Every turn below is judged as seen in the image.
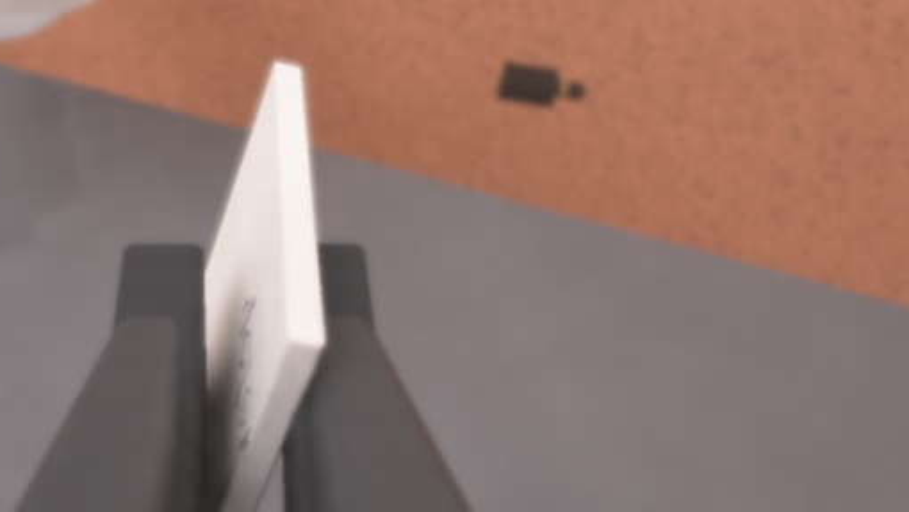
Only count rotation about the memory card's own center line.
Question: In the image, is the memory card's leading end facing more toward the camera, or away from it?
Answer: Away
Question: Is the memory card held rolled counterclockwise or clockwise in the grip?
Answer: Clockwise
